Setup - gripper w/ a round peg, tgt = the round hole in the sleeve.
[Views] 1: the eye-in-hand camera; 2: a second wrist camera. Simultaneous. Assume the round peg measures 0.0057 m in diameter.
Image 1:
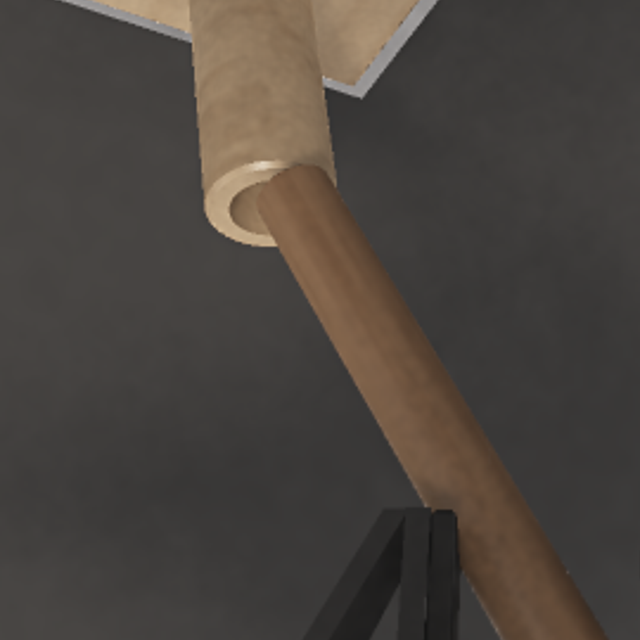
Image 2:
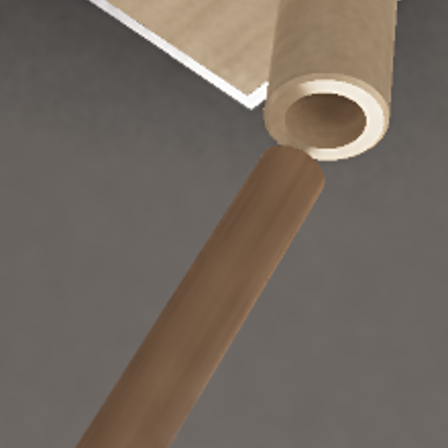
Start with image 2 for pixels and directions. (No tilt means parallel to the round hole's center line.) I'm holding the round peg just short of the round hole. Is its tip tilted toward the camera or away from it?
Away from the camera.
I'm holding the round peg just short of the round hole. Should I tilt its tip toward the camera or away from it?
Toward the camera.
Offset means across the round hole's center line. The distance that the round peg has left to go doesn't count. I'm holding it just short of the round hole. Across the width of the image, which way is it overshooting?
To the left.
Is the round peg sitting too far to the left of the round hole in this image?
Yes
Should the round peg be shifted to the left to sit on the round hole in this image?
No
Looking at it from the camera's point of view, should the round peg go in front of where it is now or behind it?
front
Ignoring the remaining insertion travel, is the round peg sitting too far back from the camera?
Yes.
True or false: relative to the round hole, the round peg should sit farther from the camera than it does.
False
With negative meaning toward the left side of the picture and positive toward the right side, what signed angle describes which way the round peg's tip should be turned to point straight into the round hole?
-18.8°
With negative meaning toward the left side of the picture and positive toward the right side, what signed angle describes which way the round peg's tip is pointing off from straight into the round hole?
+18.8°
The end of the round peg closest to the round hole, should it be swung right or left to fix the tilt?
It should be swung left.
